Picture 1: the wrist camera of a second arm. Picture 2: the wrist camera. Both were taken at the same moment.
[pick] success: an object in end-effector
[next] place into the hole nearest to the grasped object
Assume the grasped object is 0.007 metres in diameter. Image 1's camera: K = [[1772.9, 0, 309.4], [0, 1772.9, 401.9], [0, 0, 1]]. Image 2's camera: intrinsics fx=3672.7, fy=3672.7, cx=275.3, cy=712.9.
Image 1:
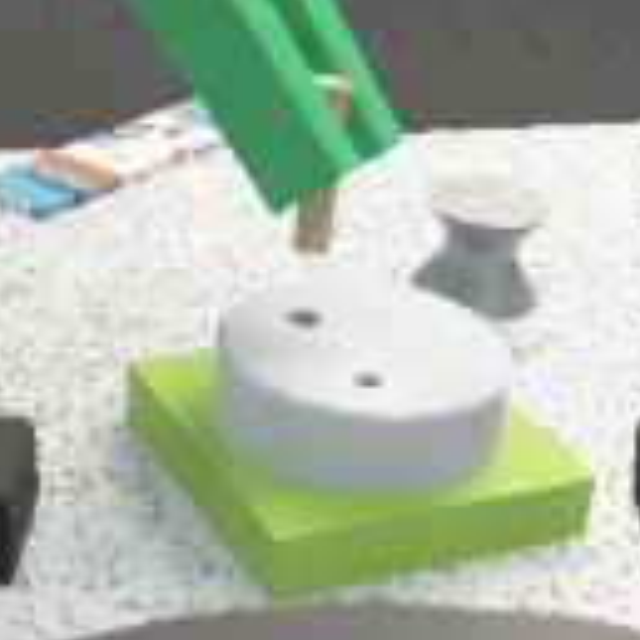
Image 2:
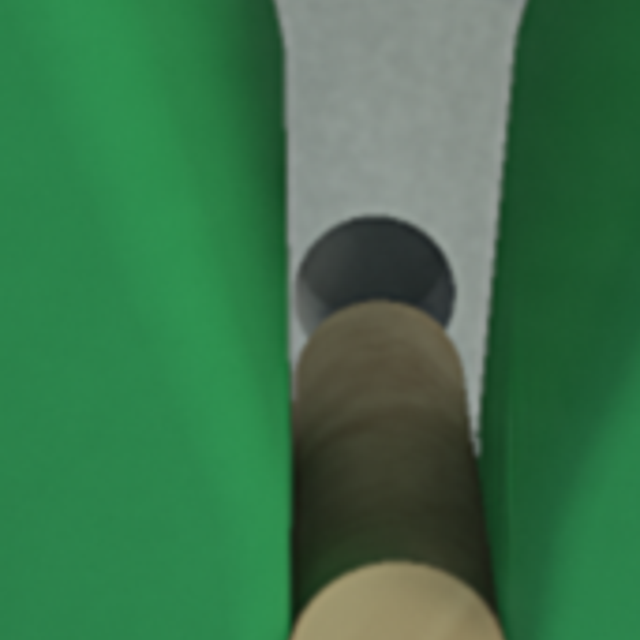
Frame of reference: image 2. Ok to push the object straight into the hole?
Yes. It's lined up and straight, so guide it straight in.
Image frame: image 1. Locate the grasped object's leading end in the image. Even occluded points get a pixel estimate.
(311, 248)
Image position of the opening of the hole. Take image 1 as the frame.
(303, 317)
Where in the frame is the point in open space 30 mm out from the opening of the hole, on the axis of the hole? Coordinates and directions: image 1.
(319, 174)
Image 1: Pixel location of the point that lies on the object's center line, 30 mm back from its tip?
(328, 98)
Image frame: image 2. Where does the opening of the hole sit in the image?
(374, 294)
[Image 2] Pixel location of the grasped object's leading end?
(379, 385)
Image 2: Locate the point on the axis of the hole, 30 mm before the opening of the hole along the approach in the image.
(387, 497)
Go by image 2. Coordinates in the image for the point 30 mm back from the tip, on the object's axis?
(394, 631)
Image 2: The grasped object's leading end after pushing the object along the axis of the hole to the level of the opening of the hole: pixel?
(373, 294)
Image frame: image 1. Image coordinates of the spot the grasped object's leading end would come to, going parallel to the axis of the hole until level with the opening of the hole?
(303, 318)
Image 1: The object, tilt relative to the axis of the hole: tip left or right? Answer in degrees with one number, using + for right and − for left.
0
